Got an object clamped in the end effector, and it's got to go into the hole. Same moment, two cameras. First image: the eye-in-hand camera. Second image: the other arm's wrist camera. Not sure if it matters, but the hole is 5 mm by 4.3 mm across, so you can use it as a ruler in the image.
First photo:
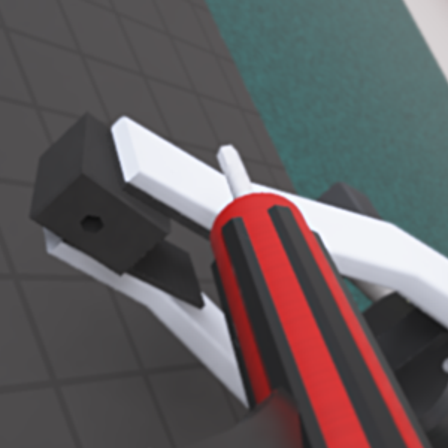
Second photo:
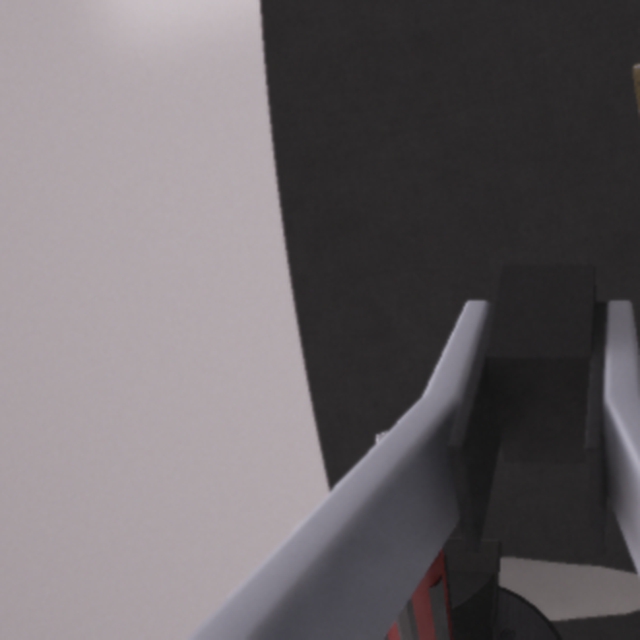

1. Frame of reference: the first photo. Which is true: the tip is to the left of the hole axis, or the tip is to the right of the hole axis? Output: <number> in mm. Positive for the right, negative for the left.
28.6
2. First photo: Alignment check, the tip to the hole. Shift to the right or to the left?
left
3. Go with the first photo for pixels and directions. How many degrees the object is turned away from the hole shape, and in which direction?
22° counterclockwise
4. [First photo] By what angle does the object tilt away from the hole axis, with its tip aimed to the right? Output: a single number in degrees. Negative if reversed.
-3
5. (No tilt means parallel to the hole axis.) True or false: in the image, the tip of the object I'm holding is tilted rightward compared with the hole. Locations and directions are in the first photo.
False
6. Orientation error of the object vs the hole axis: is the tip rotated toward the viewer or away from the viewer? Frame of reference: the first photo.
away
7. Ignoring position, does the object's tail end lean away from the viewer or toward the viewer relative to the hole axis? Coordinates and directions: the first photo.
toward
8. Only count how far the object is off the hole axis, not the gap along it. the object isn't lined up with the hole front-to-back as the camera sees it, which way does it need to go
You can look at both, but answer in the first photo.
back, away from the camera
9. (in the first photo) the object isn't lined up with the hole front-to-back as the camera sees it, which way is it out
forward, toward the camera
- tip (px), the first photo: [227, 153]
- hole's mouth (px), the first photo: [92, 224]
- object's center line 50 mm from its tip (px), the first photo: [272, 268]
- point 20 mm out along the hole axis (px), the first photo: [88, 279]
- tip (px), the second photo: [386, 438]
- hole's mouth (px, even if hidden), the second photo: [560, 409]
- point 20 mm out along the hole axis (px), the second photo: [567, 474]
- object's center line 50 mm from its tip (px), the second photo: [406, 571]
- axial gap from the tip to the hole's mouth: 0.3 mm
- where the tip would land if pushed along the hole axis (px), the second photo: [385, 437]
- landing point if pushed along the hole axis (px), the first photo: [227, 153]
